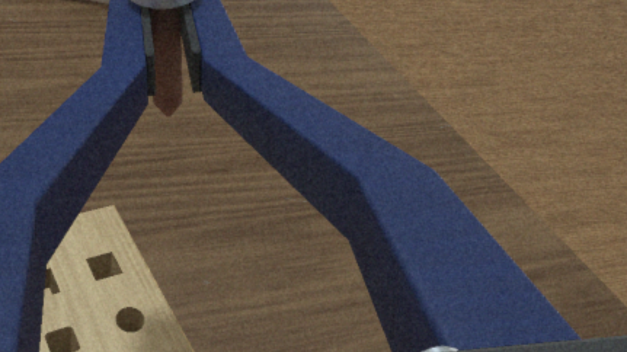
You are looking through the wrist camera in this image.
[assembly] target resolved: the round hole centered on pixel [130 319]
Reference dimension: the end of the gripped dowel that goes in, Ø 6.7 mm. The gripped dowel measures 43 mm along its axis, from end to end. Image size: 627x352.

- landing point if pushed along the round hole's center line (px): (140, 286)
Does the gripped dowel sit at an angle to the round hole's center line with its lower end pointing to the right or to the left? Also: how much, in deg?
right, 9.2°
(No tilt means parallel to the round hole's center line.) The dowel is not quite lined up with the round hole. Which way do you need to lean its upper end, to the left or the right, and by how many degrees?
To the right, 9.2°
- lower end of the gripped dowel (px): (168, 115)
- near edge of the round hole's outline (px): (128, 332)
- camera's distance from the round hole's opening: 19.2 cm
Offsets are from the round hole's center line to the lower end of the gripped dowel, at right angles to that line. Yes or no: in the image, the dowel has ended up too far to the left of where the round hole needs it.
No
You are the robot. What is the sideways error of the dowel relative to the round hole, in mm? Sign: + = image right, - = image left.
+1.4 mm
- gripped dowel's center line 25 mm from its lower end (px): (164, 17)
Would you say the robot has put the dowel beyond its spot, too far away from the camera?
Yes
